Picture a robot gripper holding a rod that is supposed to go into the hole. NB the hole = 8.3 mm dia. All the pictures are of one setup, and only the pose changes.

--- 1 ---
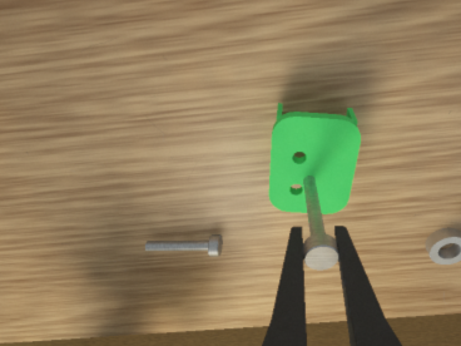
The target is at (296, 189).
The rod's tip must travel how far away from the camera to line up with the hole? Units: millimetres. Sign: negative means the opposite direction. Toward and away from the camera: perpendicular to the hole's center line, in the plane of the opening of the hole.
7.3
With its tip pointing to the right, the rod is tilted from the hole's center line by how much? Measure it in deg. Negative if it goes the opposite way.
-3
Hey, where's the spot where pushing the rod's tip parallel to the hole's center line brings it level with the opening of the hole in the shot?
(309, 179)
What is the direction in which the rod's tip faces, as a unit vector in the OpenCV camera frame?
[-0.05, -0.46, 0.89]

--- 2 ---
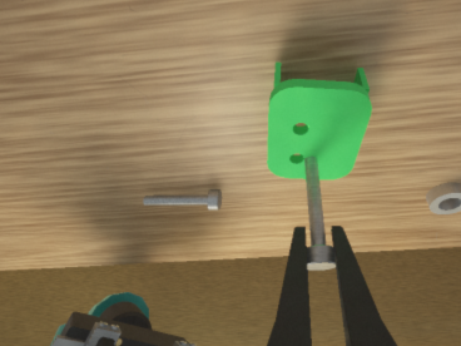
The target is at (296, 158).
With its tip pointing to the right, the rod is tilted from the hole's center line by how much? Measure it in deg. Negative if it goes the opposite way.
-2
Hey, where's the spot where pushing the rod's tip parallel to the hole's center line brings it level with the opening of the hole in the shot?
(310, 158)
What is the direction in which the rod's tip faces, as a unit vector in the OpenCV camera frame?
[-0.05, -0.81, 0.59]

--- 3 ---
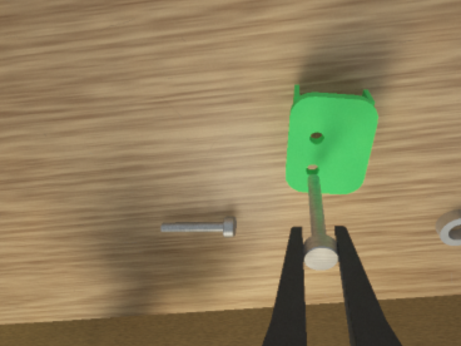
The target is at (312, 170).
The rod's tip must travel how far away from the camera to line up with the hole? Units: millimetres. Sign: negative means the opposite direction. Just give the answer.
0.0
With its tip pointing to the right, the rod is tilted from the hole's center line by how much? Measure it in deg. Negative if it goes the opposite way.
0
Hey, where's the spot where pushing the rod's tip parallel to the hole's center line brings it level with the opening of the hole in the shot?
(312, 170)
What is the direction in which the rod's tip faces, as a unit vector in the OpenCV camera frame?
[0.00, -0.49, 0.87]

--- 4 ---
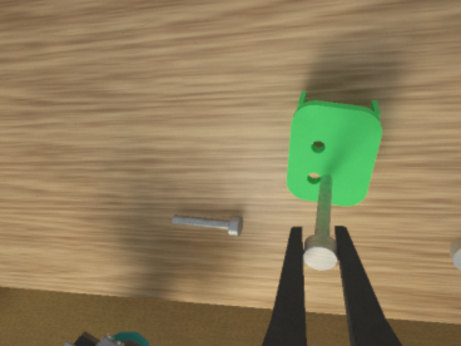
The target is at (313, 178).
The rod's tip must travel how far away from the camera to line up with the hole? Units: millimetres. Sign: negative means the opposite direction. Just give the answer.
3.4
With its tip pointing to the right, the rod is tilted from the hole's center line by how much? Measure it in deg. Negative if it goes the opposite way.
0
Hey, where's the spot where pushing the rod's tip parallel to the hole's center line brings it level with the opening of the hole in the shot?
(326, 176)
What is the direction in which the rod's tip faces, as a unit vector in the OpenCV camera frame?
[0.14, -0.48, 0.87]

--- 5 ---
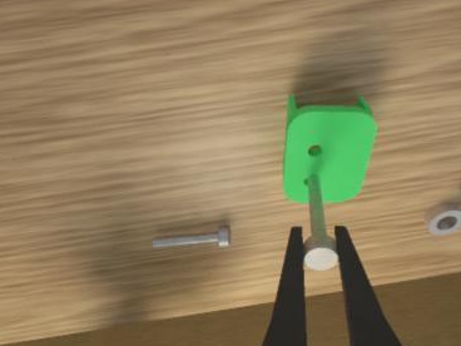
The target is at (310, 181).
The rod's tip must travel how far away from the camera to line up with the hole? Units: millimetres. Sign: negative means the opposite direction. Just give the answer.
4.5
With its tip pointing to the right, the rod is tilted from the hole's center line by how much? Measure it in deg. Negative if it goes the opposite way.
5
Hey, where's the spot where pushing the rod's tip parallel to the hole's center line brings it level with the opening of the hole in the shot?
(312, 175)
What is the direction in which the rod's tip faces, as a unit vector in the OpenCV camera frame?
[0.00, -0.49, 0.87]

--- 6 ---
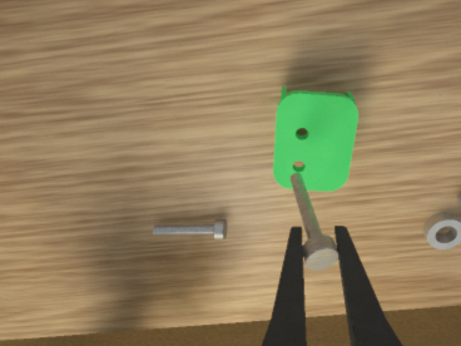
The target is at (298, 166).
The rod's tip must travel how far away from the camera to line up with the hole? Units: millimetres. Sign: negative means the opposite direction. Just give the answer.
3.7
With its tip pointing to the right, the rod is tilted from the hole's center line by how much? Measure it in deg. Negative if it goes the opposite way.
-11
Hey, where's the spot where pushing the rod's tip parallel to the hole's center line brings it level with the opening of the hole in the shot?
(295, 161)
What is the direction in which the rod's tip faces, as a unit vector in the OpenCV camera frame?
[-0.20, -0.52, 0.83]

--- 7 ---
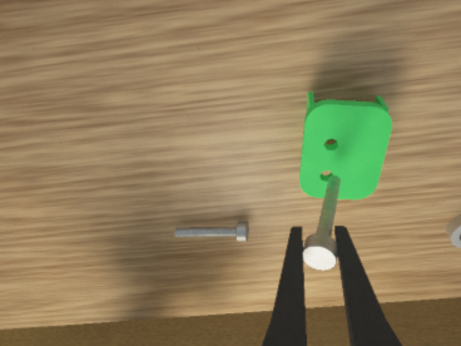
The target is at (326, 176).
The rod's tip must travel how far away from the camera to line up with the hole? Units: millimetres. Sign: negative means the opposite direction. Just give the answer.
3.9
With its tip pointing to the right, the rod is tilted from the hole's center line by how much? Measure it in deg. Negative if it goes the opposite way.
14
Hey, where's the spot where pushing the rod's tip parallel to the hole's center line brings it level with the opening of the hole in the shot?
(332, 170)
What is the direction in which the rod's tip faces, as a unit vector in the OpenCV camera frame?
[0.24, -0.47, 0.85]

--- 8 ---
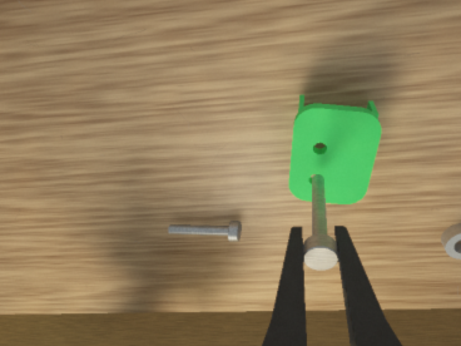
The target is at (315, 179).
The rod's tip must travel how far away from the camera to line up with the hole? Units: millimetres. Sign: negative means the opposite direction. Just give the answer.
6.2
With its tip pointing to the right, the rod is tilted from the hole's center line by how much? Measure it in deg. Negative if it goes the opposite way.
0
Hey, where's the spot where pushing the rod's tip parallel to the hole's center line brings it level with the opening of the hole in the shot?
(317, 171)
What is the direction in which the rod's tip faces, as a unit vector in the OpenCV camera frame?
[0.05, -0.48, 0.87]
